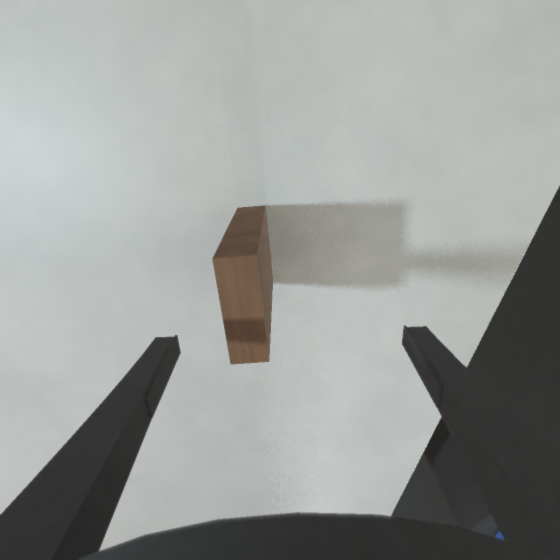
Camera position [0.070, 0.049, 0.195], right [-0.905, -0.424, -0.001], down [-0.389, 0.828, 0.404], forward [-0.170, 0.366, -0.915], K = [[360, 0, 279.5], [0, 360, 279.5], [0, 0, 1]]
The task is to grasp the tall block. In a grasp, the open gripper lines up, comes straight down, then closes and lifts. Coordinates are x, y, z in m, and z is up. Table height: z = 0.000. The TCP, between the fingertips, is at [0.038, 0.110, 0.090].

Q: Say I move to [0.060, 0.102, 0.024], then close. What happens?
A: It's held firmly, and lifts cleanly.

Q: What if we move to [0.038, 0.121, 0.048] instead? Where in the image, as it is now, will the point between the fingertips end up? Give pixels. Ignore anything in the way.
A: [277, 308]

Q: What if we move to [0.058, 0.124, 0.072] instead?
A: [227, 323]
